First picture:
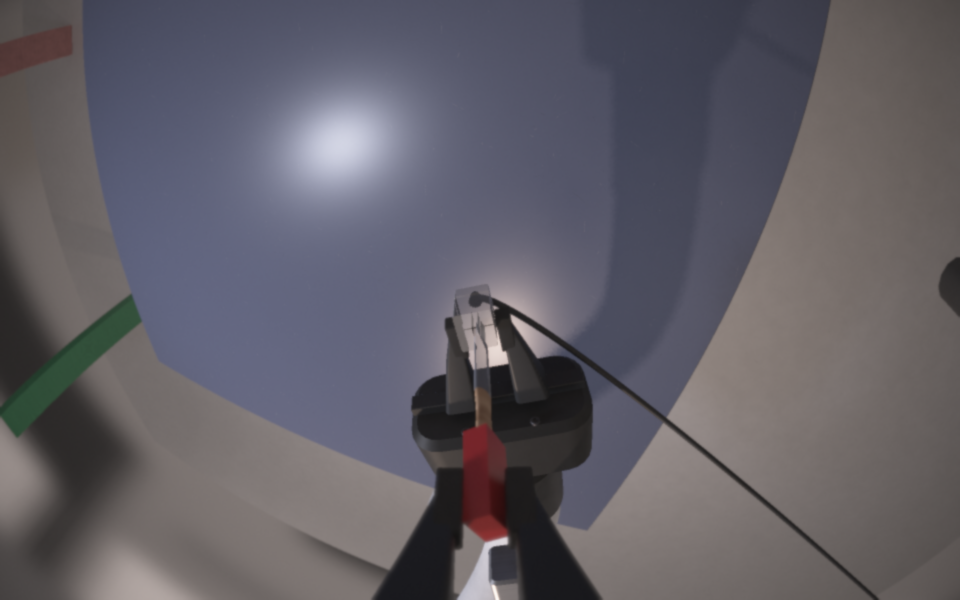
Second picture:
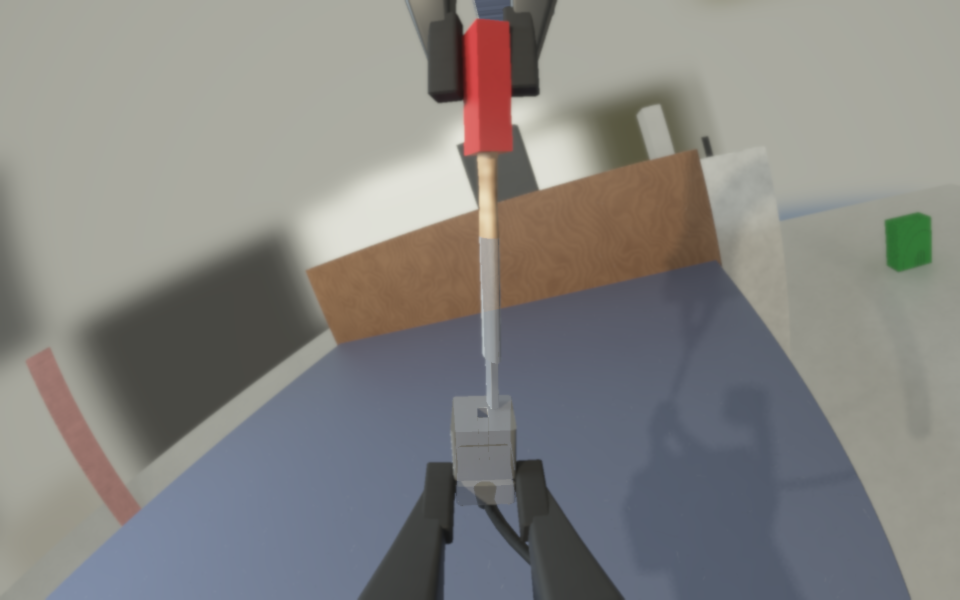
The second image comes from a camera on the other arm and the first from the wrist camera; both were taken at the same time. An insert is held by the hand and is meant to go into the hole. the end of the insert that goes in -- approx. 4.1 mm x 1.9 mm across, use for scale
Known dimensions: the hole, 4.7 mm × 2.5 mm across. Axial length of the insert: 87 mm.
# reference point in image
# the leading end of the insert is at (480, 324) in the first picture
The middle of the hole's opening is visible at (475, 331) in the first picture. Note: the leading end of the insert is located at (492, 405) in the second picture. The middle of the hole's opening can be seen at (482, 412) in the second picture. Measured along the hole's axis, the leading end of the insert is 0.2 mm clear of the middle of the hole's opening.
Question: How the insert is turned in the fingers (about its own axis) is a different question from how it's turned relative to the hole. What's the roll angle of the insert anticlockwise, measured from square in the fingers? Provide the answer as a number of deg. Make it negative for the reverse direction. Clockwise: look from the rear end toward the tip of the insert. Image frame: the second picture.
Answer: 27.3
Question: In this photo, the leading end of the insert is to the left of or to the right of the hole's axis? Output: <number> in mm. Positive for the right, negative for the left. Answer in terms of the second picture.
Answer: 2.5
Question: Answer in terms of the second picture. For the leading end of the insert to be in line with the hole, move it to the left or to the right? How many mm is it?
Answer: 2.5 mm left
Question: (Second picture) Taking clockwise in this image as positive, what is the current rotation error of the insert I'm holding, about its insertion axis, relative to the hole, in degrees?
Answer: -16.1°
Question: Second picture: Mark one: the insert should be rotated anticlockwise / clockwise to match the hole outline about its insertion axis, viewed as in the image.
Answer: clockwise
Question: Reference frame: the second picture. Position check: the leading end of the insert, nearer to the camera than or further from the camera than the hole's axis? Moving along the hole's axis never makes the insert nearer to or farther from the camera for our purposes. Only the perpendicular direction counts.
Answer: further
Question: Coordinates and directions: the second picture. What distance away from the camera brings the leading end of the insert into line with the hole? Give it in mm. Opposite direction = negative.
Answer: -3.0
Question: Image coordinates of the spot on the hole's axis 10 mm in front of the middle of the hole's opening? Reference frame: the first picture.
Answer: (475, 346)
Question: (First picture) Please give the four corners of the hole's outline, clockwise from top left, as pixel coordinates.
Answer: (471, 327), (477, 326), (480, 335), (473, 337)
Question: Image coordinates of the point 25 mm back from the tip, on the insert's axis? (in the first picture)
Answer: (481, 364)
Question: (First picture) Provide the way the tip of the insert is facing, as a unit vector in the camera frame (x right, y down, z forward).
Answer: [-0.03, -0.49, 0.87]
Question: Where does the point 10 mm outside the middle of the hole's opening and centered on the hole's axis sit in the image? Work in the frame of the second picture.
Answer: (481, 374)
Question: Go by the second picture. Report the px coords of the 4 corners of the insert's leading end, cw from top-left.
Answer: (486, 402), (493, 400), (499, 408), (491, 410)
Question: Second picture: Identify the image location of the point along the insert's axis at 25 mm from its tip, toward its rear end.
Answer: (490, 307)
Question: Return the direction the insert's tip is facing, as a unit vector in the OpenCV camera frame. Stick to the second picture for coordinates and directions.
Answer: [0.02, 0.96, 0.27]
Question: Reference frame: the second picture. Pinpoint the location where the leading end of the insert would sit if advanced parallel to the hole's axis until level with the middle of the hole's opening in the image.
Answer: (492, 406)
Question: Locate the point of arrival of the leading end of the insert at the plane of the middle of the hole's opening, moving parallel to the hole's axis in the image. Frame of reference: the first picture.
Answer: (480, 324)
